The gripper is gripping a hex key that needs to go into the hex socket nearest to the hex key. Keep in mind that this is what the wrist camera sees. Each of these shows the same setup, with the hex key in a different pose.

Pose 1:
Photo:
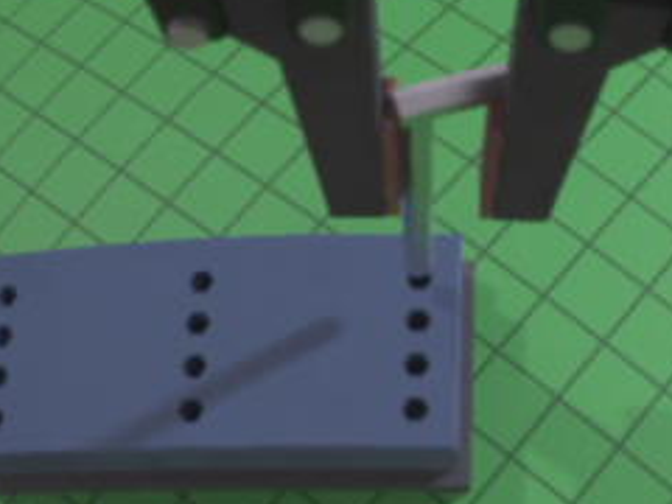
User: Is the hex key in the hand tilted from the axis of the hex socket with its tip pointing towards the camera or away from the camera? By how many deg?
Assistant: 0°
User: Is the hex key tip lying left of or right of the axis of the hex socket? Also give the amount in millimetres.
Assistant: 0.0 mm
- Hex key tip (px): [418, 265]

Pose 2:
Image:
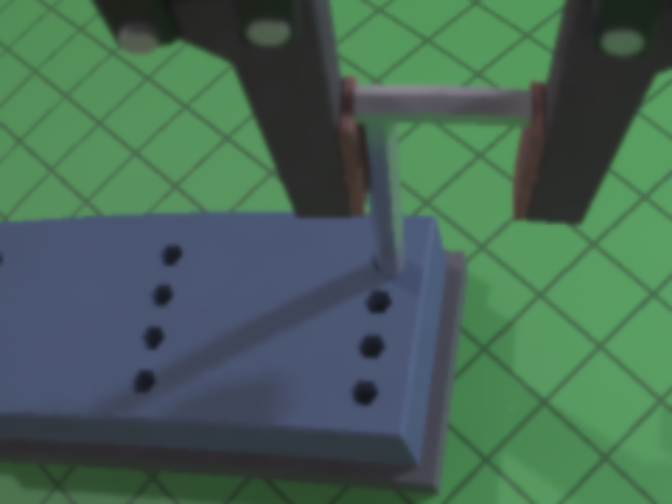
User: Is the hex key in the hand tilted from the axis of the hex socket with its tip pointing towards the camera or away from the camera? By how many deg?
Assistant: 5° away
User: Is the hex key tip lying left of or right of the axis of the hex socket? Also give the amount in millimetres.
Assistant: 0.7 mm right
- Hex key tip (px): [391, 265]
